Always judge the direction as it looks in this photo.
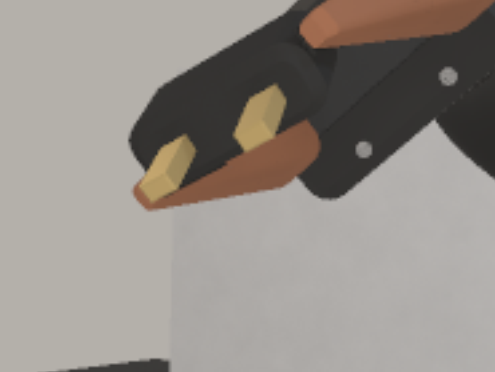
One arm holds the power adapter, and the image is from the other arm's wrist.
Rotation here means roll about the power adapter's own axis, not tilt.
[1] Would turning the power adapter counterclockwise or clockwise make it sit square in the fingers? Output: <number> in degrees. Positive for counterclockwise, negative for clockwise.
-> 14

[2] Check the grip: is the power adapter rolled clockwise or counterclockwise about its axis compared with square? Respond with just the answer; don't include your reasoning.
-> clockwise
